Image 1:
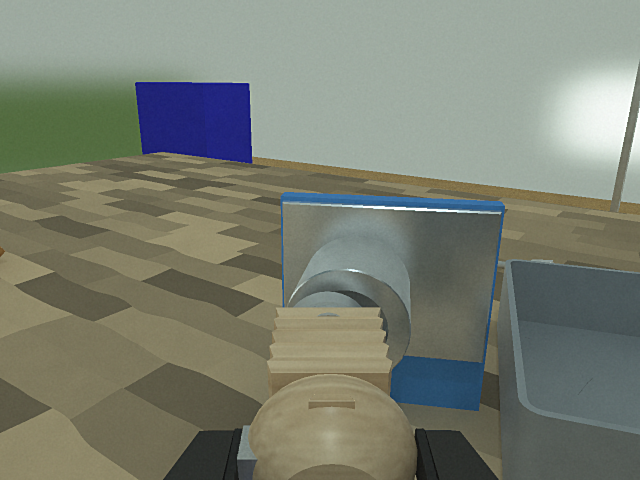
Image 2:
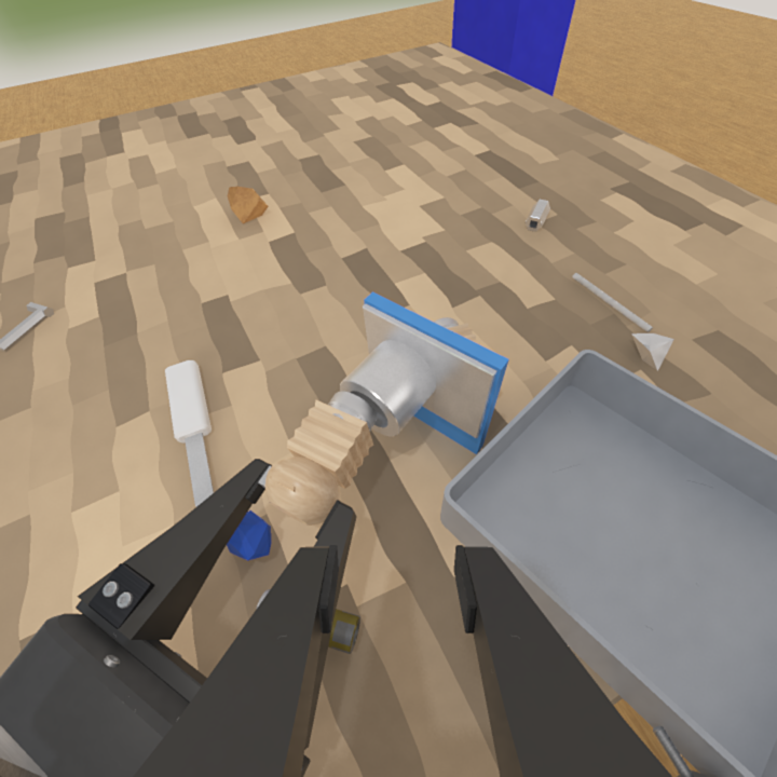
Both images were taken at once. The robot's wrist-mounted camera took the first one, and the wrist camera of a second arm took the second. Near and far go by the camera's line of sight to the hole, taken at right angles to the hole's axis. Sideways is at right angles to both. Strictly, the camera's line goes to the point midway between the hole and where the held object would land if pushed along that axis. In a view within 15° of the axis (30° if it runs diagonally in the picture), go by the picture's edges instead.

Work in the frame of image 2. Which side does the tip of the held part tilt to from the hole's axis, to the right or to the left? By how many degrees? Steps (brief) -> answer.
Tip at (356, 405)
50 mm back along its center line: (301, 493)
If it were straight, that would be at (284, 481)
The difference has a component of 20.6 px to the right
At about 2.22 px/mm, that's 20.6 / 2.22 = 9.3 mm
Its rear end leans asin(9.3 / 50) = 11° that way, so its tip points to the left
Final answer: 11 deg left

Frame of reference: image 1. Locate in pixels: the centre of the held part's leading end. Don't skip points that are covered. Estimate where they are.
(327, 325)

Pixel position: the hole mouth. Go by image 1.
(346, 328)

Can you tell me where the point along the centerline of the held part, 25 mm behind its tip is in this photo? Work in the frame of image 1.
(328, 381)

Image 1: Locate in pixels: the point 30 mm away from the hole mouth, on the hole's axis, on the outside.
(332, 387)

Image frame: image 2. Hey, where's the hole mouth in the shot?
(368, 409)

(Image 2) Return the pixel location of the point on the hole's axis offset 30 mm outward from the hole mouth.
(328, 453)

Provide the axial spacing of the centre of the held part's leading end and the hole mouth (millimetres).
2.3

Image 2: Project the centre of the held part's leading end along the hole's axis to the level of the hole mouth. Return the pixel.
(359, 402)

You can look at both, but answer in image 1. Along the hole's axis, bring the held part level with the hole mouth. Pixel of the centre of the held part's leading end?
(328, 322)

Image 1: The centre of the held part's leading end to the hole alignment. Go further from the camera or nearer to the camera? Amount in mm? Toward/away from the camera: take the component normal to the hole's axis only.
0.4 mm further

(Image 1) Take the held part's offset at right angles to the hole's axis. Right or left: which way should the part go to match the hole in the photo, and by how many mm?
Right, 5.7 mm

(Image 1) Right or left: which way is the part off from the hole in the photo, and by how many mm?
Left, 5.7 mm

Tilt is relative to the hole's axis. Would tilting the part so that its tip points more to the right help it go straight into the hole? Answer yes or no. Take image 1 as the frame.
yes
